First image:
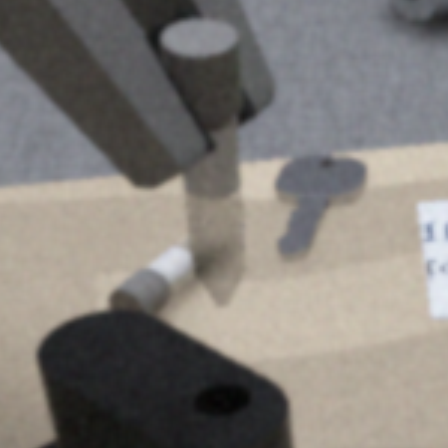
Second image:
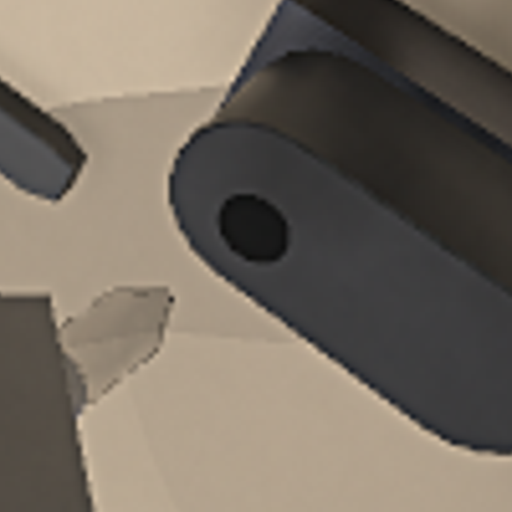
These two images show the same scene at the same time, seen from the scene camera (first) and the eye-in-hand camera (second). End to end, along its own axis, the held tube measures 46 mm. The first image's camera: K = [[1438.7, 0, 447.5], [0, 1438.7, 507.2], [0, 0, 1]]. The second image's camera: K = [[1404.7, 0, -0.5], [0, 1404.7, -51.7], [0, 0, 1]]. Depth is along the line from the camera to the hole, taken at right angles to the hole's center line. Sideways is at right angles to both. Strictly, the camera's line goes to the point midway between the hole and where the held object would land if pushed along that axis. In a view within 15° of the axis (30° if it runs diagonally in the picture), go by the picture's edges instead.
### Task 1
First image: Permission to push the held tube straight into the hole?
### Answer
Not yet. Swing the held tube's back end 2 deg to the left and 7 deg away from the viewer, pivoting on its tip. Move the held tube 2.2 mm to the left and 1.7 mm away from the viewer. Then slide it straight in.
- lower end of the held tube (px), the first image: (222, 303)
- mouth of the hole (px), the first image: (222, 399)
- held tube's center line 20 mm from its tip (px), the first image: (213, 196)
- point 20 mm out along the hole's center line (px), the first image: (207, 296)
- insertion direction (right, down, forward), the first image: [0.02, 0.78, 0.63]
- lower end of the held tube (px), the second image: (165, 297)
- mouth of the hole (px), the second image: (253, 229)
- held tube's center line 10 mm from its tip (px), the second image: (117, 333)
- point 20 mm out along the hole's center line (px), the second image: (184, 309)
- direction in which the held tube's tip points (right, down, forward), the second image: [0.62, -0.21, 0.76]
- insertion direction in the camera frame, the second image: [0.54, -0.31, 0.78]
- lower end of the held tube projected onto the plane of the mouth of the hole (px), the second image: (233, 220)
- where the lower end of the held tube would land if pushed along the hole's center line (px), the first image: (236, 403)
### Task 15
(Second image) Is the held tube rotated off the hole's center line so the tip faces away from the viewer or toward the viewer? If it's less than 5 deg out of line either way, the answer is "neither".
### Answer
neither
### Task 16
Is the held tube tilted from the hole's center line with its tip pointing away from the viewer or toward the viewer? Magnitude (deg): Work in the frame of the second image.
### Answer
2 deg away
